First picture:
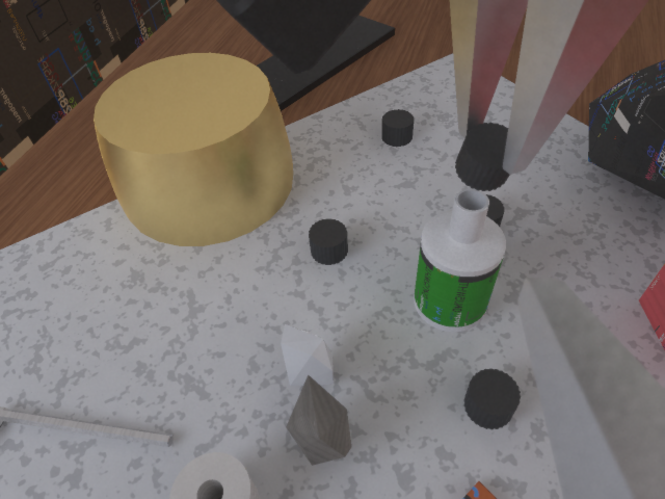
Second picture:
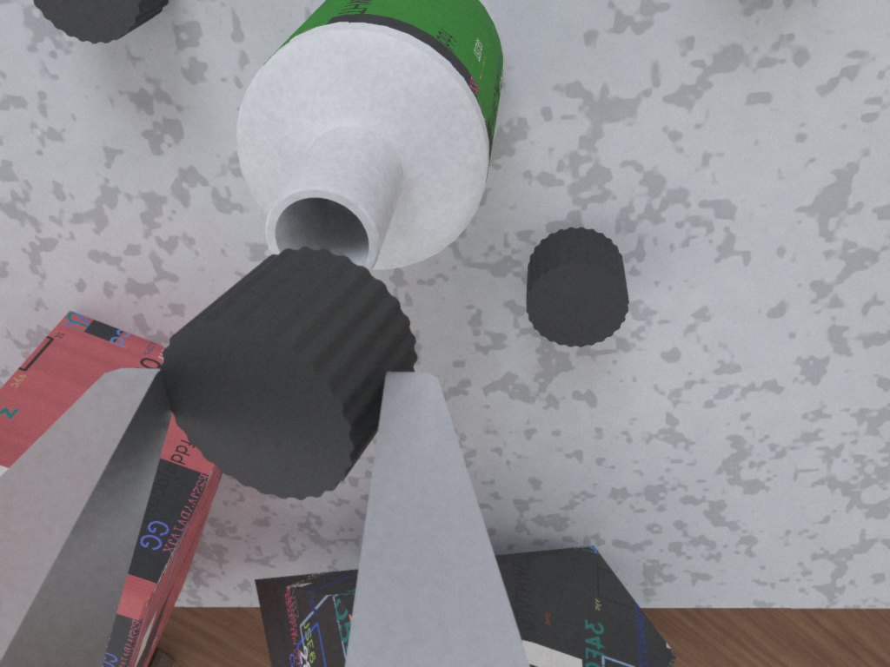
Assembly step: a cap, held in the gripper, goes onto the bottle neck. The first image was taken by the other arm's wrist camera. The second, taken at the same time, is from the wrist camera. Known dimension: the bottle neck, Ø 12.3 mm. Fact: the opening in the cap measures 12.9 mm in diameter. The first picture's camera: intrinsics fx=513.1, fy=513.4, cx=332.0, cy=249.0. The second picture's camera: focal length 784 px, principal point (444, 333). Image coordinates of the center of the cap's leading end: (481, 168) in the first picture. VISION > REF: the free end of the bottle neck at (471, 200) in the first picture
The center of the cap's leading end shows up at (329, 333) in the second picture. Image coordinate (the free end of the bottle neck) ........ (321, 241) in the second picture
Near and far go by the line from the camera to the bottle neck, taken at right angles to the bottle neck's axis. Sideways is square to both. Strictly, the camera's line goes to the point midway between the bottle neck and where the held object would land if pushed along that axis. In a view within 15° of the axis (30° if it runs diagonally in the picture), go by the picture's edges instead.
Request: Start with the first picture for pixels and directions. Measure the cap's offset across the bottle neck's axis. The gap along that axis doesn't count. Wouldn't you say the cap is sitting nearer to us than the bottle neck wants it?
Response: No

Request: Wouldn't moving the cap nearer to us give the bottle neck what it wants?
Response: Yes
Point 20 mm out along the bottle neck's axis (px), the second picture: (266, 355)
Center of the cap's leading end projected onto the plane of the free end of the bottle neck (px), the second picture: (352, 275)
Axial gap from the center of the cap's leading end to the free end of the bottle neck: 10.9 mm
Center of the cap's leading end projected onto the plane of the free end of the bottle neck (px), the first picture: (476, 191)
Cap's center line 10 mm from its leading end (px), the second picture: (274, 393)
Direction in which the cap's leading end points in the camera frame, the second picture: [0.36, -0.52, 0.78]
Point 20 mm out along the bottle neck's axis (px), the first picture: (481, 156)
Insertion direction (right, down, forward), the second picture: [0.11, -0.58, 0.81]
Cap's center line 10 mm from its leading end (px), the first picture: (490, 151)

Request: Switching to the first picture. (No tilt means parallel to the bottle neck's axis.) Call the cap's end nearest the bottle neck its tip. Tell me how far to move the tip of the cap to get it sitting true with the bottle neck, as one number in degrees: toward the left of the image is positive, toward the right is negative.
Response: -9°

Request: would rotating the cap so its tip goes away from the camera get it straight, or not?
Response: no

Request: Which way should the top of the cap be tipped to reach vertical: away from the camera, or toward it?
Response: away
